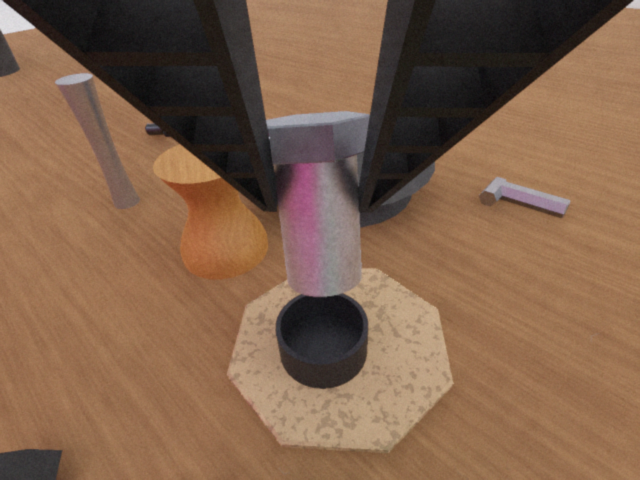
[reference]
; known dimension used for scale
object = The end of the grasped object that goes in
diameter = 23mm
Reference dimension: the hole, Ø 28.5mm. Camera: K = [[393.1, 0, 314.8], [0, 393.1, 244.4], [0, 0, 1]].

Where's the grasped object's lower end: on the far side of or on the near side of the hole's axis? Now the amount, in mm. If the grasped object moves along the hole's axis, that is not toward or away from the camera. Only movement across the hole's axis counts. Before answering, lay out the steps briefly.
Lower end at (324, 277), hole at (321, 323)
Gap along the axis ≈ 20.9 mm
Pushed straight in, it lands at (326, 320)
Its miss has a component of 2.7 px to the far side
Scale that way ≈ 2.31 px/mm
Offset = 2.7 / 2.31 = 1.2 mm
Final answer: Far side, 1.2 mm
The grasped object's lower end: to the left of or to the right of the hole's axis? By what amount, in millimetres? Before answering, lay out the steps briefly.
Lower end at (324, 277), hole at (321, 323)
Gap along the axis ≈ 20.9 mm
Pushed straight in, it lands at (326, 320)
Its miss has a component of 5.4 px right
Scale that way ≈ 2.91 px/mm
Offset = 5.4 / 2.91 = 1.9 mm
Final answer: Right, 1.9 mm
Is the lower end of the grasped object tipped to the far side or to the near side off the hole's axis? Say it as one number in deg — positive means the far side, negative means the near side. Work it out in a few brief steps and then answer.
Lower end at (324, 277)
30 mm back along its center line: (316, 182)
If it were straight, that would be at (320, 195)
The difference has a component of 17.0 px to the far side
At about 1.97 px/mm, that's 17.0 / 1.97 = 8.6 mm
Its upper end leans asin(8.6 / 30) = 17° that way, so its lower end points to the near side
Final answer: -17
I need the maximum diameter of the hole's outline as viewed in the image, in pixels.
83 px
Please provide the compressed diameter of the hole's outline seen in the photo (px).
66 px
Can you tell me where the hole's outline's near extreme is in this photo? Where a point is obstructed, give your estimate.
(323, 359)
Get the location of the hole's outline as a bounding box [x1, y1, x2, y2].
[280, 292, 363, 359]
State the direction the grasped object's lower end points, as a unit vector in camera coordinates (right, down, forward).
[0.08, 0.92, 0.39]
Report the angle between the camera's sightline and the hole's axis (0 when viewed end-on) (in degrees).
39 degrees
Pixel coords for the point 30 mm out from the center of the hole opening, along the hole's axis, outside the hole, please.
(317, 258)
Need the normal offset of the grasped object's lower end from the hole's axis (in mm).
2.2 mm
